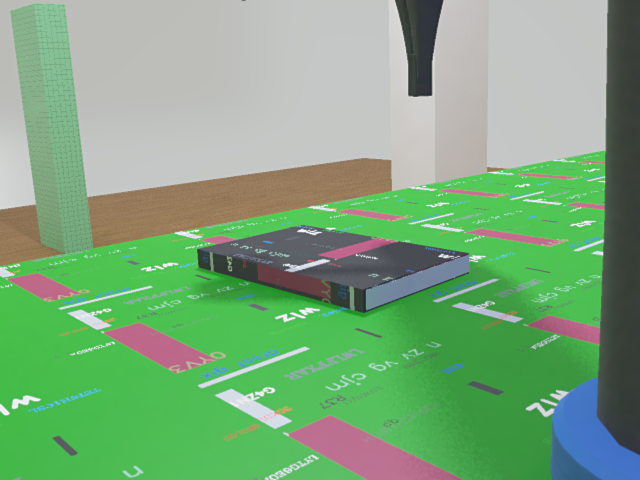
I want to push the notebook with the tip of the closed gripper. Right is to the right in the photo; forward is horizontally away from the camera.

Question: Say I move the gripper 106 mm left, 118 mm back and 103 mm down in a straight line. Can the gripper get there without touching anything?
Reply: No.
